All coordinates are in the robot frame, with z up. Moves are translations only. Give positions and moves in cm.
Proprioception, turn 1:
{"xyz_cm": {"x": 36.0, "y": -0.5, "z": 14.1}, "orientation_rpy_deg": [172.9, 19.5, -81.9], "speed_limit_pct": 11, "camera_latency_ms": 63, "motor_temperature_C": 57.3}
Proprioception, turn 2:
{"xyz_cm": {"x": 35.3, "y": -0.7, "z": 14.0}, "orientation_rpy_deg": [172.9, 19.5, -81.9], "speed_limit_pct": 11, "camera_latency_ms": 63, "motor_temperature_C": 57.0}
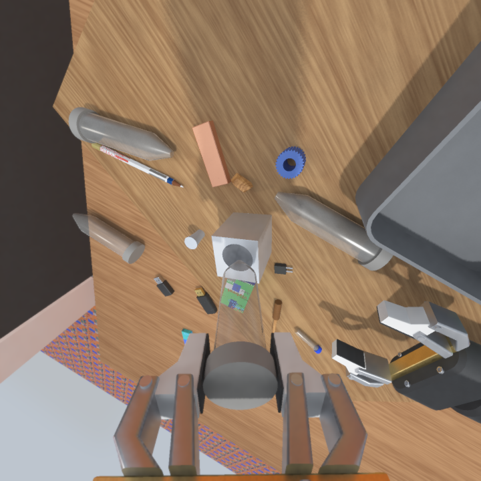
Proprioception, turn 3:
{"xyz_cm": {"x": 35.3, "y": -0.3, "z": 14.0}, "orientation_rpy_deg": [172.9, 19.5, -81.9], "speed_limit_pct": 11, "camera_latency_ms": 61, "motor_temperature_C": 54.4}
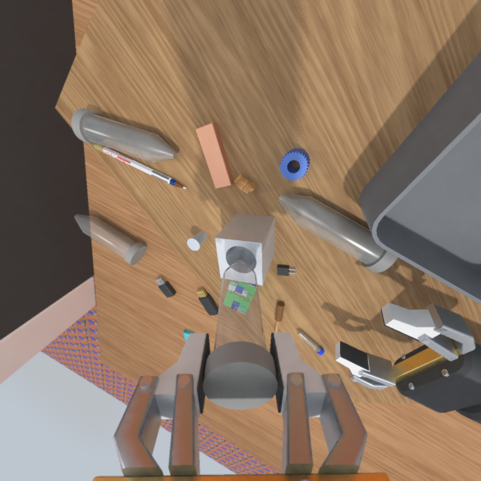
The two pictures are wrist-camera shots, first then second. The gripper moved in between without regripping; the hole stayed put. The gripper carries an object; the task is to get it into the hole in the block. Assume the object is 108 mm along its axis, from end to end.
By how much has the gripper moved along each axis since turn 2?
{"x": 0.0, "y": 0.4, "z": 0.0}
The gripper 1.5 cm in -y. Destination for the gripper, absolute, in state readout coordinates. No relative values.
{"x": 35.3, "y": -1.8, "z": 14.0}
